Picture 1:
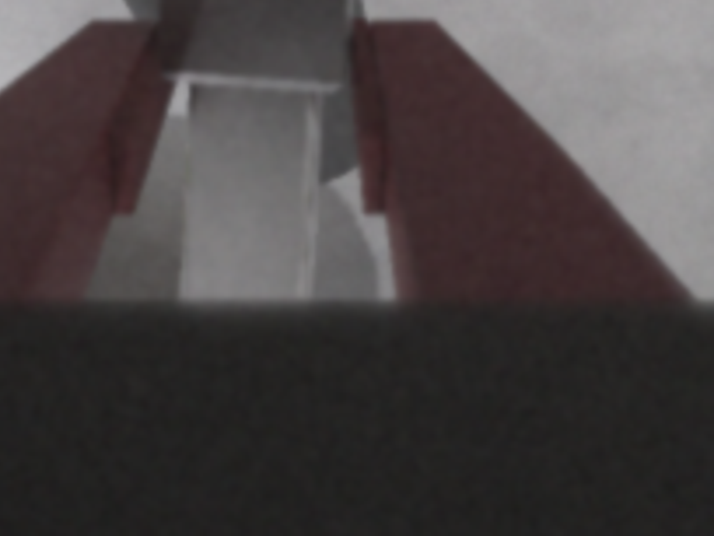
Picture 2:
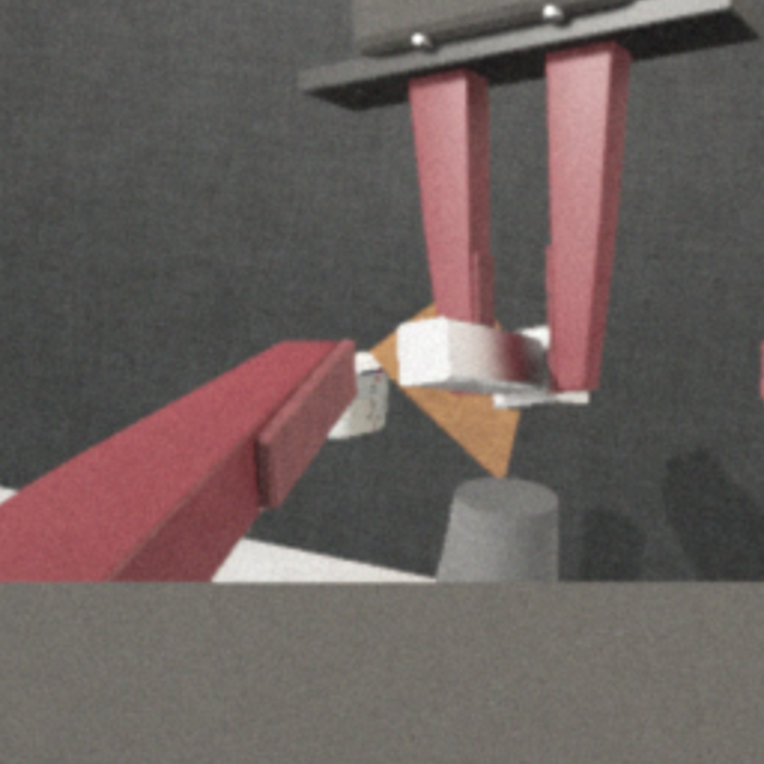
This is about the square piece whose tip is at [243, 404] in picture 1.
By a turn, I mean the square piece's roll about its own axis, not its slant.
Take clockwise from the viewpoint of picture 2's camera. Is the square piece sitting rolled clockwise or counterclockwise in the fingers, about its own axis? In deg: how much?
Counterclockwise, 4.5°

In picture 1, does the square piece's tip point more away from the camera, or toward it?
Away
